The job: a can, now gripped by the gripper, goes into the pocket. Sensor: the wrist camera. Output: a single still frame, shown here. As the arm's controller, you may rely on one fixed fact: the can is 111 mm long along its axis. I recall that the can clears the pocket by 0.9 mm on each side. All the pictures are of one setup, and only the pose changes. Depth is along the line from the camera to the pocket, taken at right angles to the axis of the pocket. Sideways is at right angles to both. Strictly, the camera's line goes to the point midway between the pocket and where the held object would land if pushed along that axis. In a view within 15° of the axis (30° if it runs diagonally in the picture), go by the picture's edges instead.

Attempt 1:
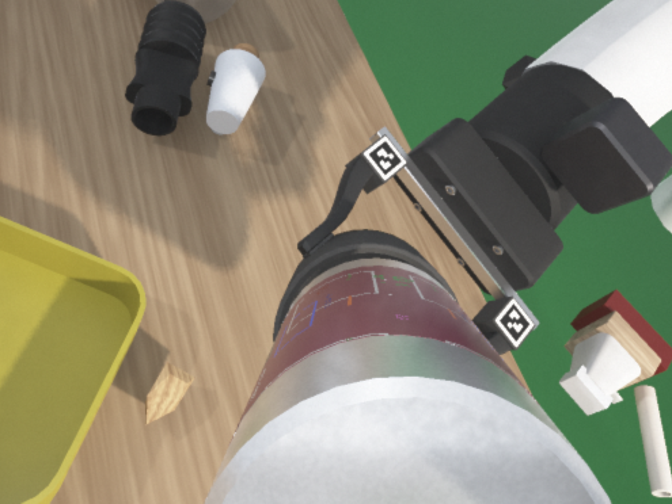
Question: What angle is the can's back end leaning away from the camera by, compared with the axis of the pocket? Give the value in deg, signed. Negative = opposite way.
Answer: 0.0

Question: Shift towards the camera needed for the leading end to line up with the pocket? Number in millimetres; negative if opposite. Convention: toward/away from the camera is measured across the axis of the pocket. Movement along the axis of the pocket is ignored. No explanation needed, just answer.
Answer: -3.3
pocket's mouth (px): x=369, y=339

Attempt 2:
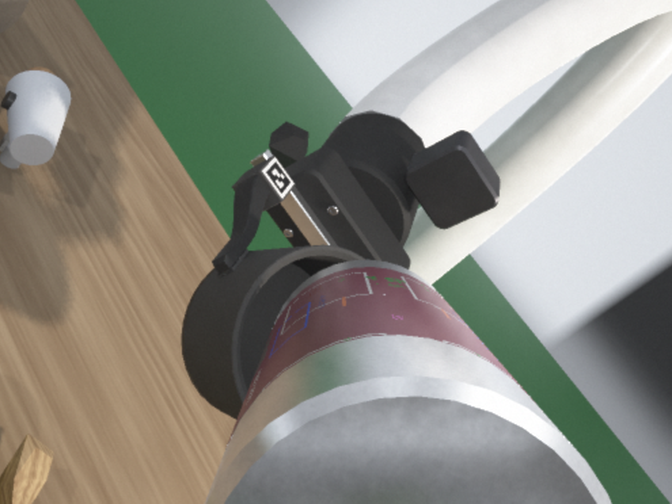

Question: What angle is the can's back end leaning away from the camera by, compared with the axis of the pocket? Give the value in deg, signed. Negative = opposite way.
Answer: -29.1

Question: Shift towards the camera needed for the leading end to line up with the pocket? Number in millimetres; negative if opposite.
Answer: -0.1
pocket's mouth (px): x=324, y=344

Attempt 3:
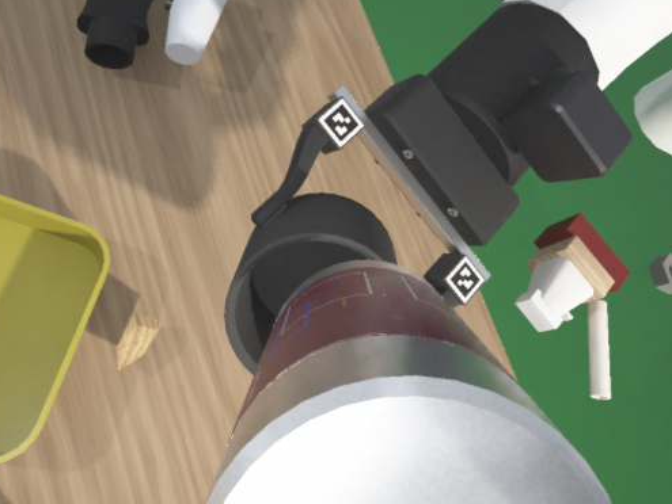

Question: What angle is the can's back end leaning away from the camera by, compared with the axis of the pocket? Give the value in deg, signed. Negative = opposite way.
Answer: -14.5

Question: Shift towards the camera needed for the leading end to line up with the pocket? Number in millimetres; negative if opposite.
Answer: -7.8
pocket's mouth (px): x=316, y=319

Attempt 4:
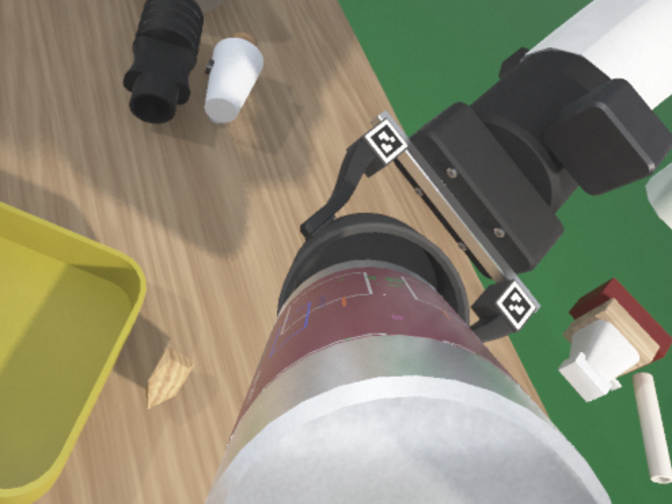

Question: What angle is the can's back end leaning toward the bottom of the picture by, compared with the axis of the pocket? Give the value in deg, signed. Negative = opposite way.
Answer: 0.0

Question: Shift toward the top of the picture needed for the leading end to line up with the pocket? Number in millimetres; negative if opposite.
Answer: +4.7
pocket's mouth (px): x=373, y=318

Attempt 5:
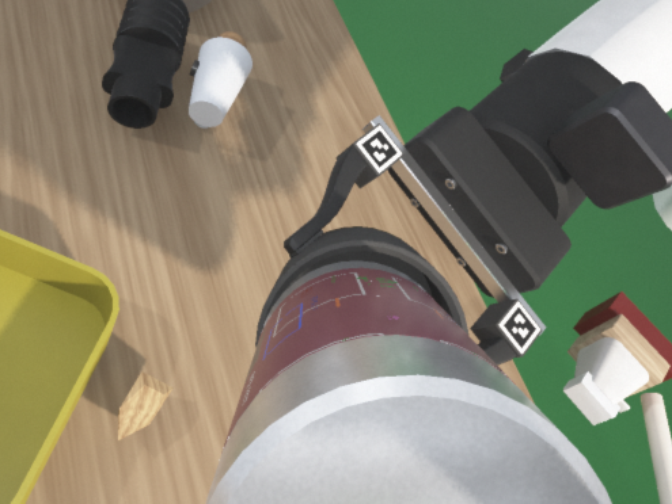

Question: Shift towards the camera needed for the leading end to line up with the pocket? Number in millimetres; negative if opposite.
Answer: +0.5
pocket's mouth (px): x=362, y=347

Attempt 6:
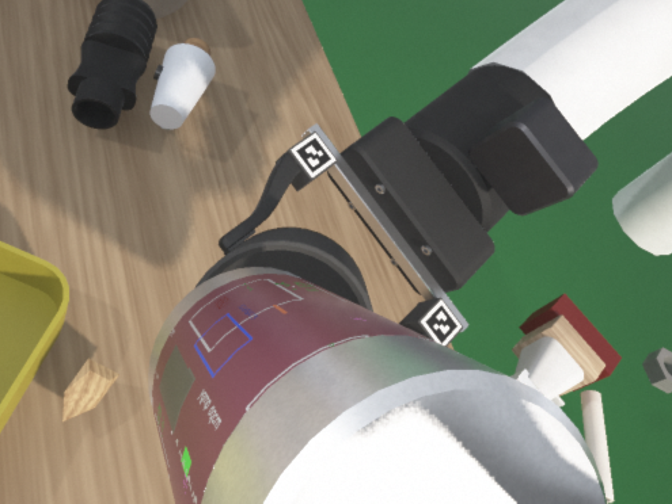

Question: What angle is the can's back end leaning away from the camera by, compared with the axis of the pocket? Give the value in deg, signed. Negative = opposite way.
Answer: -8.7
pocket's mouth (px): x=278, y=338

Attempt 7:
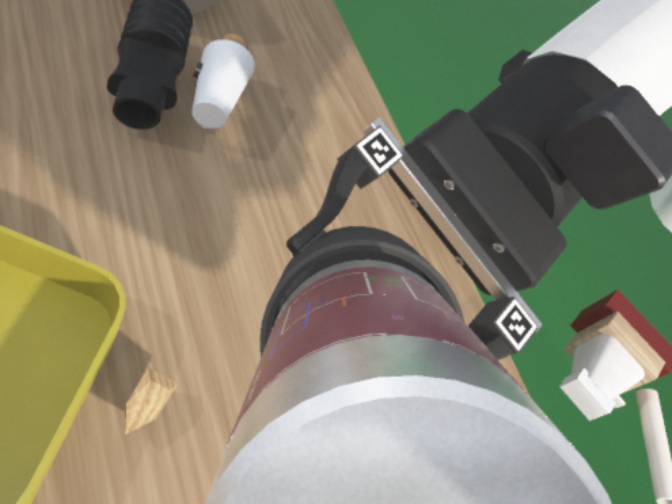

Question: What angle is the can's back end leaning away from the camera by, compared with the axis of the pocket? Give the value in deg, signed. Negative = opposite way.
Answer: 0.0

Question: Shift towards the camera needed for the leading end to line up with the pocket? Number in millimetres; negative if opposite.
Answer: 0.0
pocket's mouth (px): x=363, y=343
